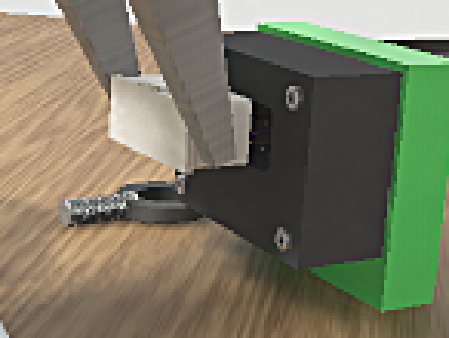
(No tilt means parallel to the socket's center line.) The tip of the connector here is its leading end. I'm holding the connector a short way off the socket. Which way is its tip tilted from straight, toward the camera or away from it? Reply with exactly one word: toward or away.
away

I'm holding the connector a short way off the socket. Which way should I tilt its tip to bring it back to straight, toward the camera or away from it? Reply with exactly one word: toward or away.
toward

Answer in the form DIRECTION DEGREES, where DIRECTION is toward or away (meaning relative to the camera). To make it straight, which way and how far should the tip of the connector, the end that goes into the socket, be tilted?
toward 3

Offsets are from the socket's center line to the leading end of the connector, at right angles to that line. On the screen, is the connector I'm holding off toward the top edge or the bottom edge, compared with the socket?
top

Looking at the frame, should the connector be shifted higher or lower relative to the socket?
Lower
